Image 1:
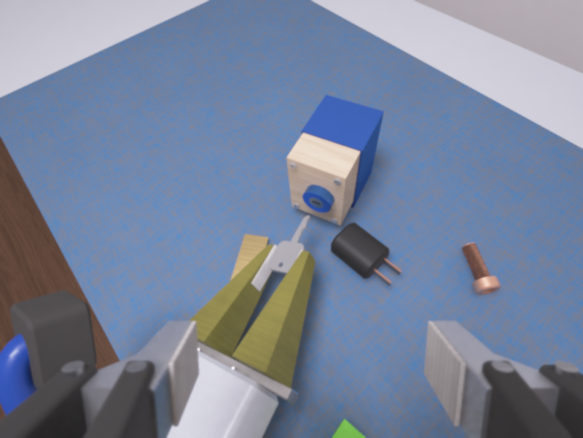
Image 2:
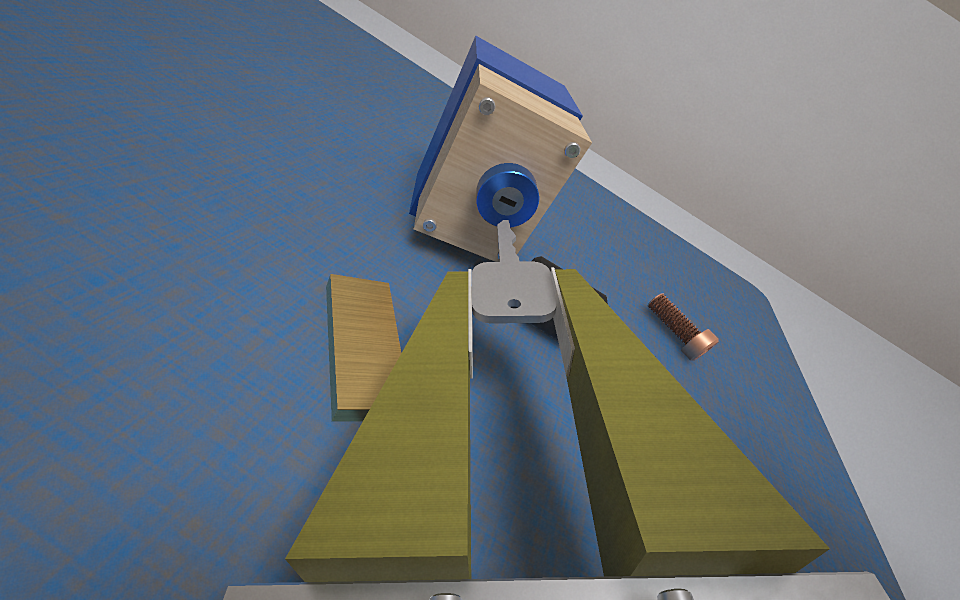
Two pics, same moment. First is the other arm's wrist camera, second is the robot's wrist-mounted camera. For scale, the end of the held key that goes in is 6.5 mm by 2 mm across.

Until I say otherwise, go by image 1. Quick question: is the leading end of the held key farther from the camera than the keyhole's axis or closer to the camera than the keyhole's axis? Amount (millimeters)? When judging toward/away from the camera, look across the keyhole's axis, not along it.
2.8 mm farther
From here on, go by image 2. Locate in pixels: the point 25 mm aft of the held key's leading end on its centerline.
(509, 263)
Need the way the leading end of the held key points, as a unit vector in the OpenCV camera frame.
[0.00, -0.68, 0.73]
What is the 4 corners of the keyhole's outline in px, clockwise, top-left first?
(501, 195), (517, 202), (514, 207), (498, 200)
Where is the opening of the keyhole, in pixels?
(508, 201)
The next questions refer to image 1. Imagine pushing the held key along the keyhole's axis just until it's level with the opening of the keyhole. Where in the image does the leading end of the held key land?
(315, 204)
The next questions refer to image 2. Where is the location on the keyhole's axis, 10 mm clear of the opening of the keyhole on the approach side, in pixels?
(509, 214)
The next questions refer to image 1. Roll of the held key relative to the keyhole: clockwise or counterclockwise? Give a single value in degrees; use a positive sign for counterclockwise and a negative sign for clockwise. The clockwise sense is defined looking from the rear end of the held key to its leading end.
27
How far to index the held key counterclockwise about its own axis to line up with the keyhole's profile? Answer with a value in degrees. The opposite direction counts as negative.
-27
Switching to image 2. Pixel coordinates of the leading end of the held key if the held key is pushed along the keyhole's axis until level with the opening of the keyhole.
(503, 206)
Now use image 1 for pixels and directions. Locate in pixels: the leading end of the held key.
(309, 216)
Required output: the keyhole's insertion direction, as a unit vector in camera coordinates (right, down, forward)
[0.46, -0.77, 0.44]
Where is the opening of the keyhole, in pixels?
(316, 202)
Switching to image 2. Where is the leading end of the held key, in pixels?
(505, 222)
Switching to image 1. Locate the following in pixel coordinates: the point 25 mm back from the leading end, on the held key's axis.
(294, 242)
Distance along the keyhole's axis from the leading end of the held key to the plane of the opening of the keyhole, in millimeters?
12.0 mm
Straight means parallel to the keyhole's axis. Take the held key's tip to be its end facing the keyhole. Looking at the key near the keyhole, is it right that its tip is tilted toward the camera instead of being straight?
Yes
